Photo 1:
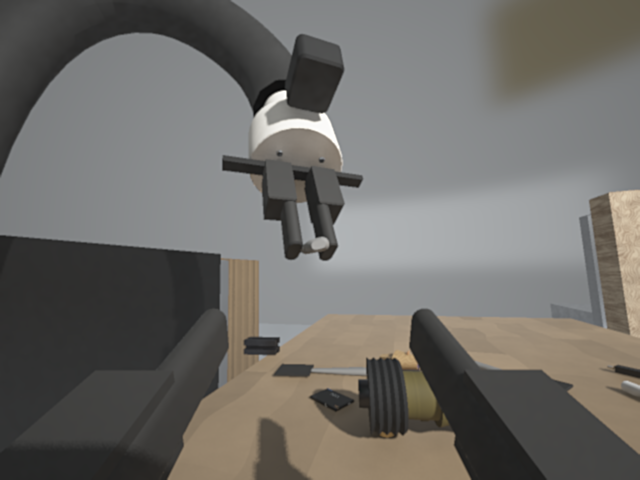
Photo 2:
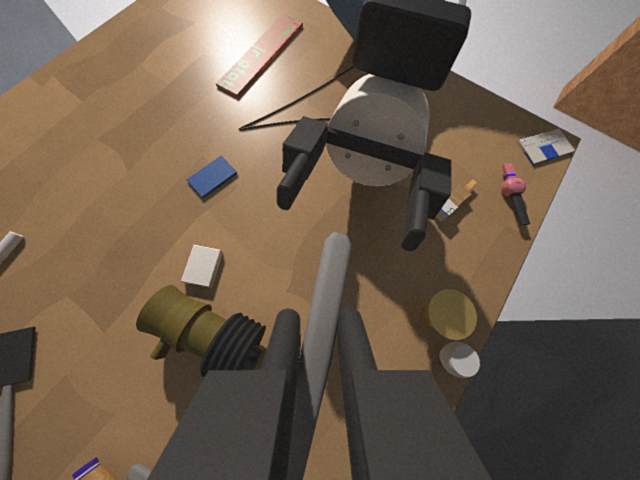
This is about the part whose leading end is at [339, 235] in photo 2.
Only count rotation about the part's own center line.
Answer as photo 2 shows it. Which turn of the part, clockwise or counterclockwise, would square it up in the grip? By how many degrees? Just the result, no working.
Counterclockwise, 15.2°

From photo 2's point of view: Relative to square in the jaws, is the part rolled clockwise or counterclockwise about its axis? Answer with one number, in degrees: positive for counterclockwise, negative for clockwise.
-15.2
